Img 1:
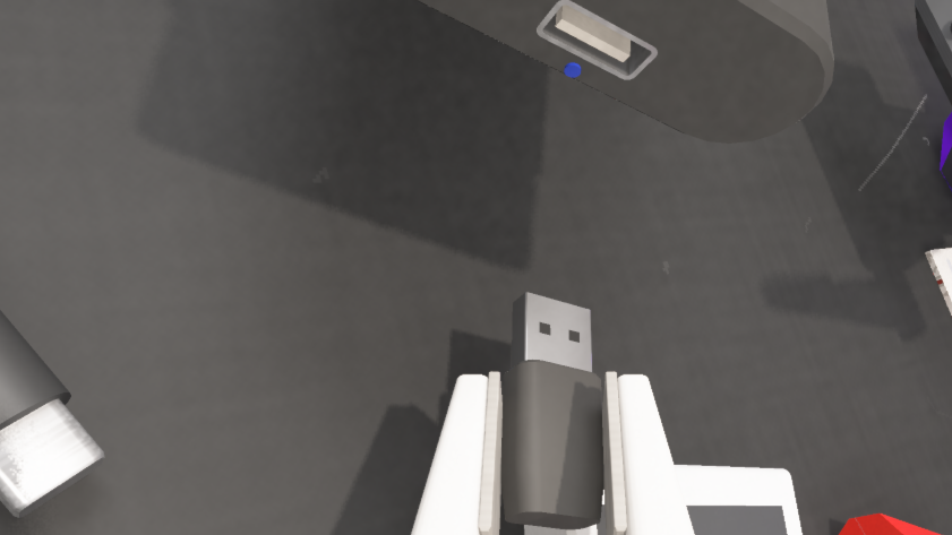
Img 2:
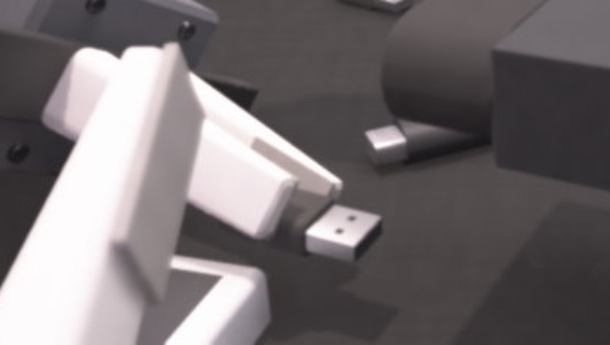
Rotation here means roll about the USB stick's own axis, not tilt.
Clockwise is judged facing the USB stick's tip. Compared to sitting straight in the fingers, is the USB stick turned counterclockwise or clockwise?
counterclockwise
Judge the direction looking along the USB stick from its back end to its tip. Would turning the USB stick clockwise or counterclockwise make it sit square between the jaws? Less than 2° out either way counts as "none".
counterclockwise
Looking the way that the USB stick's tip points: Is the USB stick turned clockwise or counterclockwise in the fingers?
clockwise
